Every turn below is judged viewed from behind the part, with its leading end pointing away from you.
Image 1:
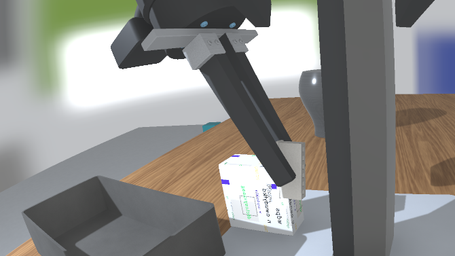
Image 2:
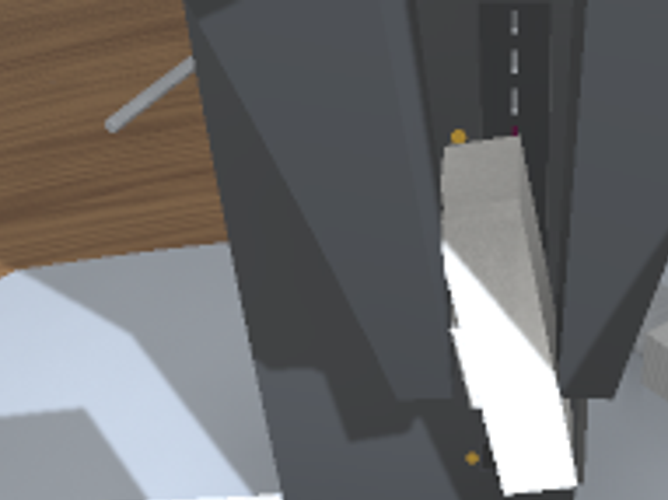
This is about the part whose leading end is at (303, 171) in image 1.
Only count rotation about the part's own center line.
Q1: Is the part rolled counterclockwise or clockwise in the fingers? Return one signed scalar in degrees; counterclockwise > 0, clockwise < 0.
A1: 10
